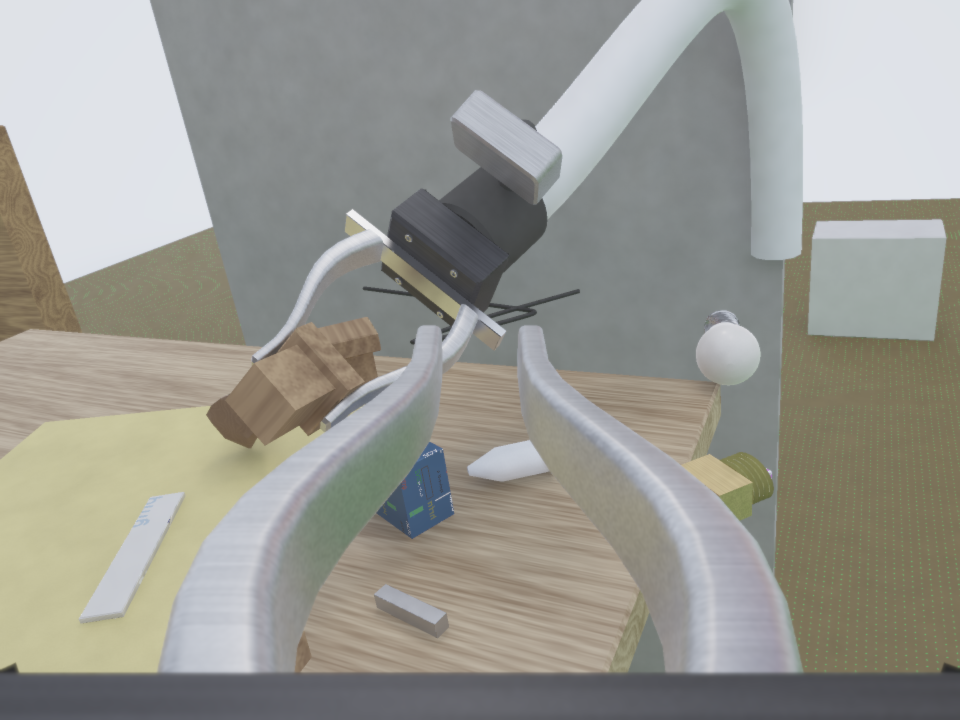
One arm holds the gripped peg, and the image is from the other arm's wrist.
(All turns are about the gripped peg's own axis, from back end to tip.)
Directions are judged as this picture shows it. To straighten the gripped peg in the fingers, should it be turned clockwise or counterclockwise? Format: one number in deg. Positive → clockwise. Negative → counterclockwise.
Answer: -10
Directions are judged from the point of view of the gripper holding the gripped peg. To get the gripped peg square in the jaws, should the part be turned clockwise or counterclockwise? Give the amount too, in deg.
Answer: 10° clockwise
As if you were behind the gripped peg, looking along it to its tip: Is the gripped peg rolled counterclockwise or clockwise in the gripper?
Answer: Counterclockwise
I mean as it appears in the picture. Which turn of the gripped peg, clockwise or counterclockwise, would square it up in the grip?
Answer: Counterclockwise
